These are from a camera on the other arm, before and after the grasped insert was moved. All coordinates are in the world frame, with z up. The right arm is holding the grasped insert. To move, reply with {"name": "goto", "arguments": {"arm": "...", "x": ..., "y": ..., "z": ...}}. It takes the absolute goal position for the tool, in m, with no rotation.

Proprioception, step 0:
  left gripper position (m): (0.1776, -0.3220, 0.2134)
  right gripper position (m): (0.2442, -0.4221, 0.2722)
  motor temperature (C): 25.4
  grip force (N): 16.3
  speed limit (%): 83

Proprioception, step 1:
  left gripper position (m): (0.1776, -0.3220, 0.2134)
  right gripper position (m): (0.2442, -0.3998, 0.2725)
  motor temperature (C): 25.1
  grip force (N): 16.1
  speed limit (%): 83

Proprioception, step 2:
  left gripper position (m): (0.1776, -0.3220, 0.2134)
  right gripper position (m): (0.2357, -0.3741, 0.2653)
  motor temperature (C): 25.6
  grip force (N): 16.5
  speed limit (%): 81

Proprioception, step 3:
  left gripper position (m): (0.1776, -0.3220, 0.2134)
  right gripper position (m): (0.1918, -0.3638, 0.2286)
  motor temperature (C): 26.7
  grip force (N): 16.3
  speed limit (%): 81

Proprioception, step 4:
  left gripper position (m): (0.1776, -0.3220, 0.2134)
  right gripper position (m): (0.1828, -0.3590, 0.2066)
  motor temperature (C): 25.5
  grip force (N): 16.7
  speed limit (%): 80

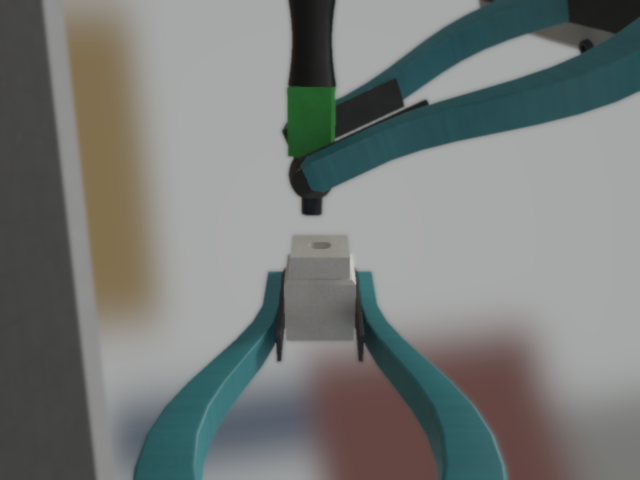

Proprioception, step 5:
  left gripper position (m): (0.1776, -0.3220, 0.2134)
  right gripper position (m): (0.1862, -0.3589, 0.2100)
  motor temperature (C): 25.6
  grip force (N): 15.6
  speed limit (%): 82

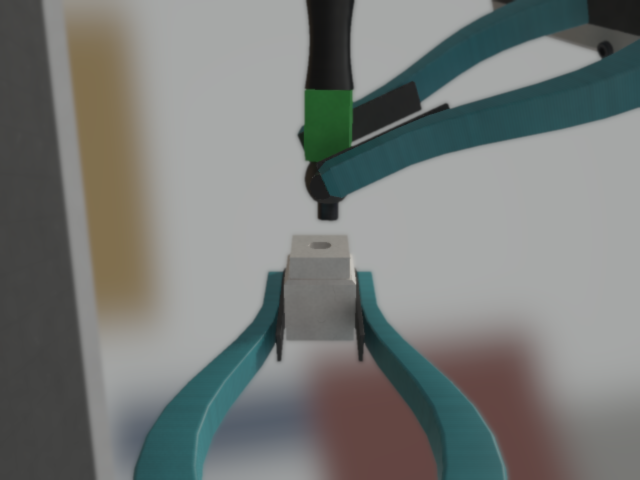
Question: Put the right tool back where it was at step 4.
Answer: {"name": "goto", "arguments": {"arm": "right", "x": 0.1828, "y": -0.3590, "z": 0.2066}}
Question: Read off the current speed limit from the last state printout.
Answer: 82%
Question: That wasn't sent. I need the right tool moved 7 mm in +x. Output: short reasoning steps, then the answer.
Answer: Now at (0.1862, -0.3589, 0.2100)
Move by (0.0070, 0.0000, 0.0000)
x: 0.1862 + 0.0070 = 0.1932
y: -0.3589 + 0.0000 = -0.3589
z: 0.2100 + 0.0000 = 0.2100
Answer: {"name": "goto", "arguments": {"arm": "right", "x": 0.1932, "y": -0.3589, "z": 0.2100}}
